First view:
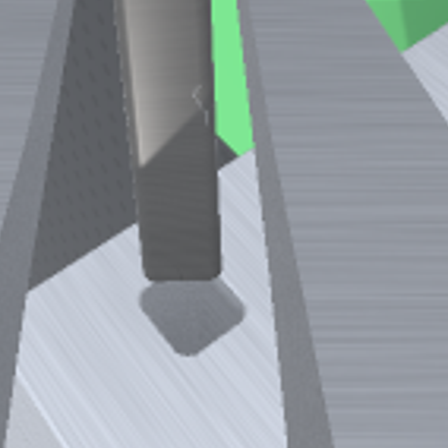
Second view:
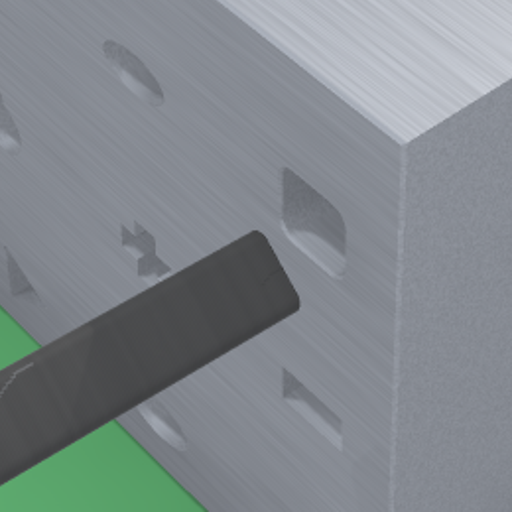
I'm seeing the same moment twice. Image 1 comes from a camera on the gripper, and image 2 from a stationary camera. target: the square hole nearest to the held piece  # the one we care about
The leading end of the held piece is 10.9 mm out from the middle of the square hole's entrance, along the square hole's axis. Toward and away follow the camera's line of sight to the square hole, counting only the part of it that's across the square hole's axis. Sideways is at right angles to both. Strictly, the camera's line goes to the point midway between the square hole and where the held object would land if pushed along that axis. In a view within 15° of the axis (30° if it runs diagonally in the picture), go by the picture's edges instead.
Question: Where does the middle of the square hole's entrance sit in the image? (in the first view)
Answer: [192, 303]

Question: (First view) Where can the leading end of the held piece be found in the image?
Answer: [182, 245]

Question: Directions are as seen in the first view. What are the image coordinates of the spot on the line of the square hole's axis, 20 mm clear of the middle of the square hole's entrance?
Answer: [193, 223]

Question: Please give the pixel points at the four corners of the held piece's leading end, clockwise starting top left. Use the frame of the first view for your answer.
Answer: [143, 212], [219, 210], [222, 281], [142, 283]

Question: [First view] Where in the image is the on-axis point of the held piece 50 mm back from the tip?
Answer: [165, 22]

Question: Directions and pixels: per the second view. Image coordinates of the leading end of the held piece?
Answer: [264, 276]

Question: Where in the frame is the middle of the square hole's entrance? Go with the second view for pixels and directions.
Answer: [311, 223]

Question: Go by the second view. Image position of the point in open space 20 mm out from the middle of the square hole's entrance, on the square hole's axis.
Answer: [196, 296]

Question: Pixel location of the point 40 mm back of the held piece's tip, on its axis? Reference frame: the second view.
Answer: [12, 420]

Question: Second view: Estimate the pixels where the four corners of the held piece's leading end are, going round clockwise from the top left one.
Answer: [224, 247], [261, 225], [306, 306], [268, 326]

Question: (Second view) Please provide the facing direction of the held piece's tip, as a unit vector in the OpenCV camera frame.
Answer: [0.73, -0.36, 0.58]

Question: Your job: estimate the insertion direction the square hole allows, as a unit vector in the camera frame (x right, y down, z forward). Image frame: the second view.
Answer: [0.73, -0.42, 0.54]

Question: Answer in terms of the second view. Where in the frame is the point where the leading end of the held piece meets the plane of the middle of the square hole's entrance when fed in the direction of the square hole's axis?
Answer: [326, 237]

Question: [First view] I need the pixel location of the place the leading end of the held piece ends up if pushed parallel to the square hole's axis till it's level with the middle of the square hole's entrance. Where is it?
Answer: [181, 288]

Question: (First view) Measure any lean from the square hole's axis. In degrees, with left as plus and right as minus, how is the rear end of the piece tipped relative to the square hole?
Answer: +2.8°

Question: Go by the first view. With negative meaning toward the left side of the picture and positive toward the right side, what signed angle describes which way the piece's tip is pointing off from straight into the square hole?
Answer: +2.8°

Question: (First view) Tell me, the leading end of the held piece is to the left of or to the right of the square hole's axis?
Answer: left

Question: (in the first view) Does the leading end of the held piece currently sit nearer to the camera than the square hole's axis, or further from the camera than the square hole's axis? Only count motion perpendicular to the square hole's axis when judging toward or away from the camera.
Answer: further

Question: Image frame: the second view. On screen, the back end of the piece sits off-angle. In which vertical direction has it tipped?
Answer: Up

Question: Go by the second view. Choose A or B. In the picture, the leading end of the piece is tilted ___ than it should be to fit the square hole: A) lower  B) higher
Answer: A
